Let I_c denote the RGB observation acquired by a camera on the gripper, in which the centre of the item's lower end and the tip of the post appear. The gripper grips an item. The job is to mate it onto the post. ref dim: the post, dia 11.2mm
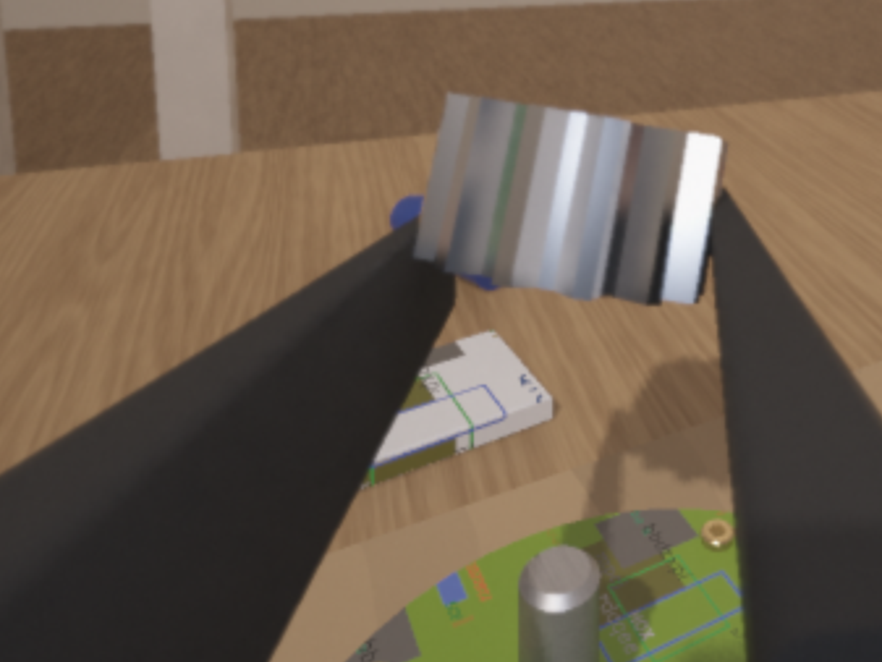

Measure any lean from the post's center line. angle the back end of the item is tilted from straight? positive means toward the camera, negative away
-19°
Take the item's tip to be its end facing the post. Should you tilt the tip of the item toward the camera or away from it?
away
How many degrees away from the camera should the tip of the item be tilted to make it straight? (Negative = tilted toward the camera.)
19°
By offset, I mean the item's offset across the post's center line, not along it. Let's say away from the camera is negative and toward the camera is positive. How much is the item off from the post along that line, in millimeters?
+2 mm
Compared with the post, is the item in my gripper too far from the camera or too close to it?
It's too close to the camera.
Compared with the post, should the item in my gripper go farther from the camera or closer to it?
It should go farther from the camera.
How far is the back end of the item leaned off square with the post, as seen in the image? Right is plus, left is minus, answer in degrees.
11°
